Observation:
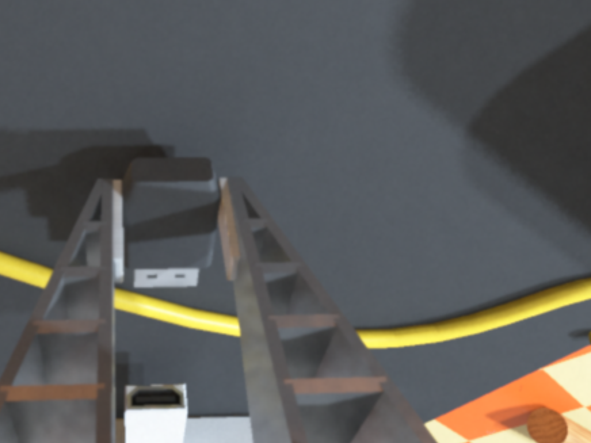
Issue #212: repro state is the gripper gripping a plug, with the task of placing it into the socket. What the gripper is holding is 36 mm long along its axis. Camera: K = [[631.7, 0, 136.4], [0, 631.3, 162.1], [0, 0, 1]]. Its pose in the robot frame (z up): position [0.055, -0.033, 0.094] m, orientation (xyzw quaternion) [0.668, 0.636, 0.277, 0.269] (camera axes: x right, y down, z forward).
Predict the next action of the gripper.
Shift the plug 3.5 mm nearer to the camera. Then guide it straight in.
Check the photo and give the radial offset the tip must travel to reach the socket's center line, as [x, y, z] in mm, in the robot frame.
[0.0, -0.8, 3.4]
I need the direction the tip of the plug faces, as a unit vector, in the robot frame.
[1.00, -0.04, 0.01]
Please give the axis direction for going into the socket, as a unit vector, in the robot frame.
[1.00, -0.04, 0.00]
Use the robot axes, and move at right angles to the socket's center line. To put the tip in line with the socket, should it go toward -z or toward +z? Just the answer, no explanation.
+z
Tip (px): (164,278)
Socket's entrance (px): (155,397)
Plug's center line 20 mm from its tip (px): (168,222)
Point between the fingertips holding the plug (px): (169,190)
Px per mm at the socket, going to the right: 3.5
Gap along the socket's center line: 54.3 mm
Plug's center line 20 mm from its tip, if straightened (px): (168,223)
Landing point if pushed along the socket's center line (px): (157,385)
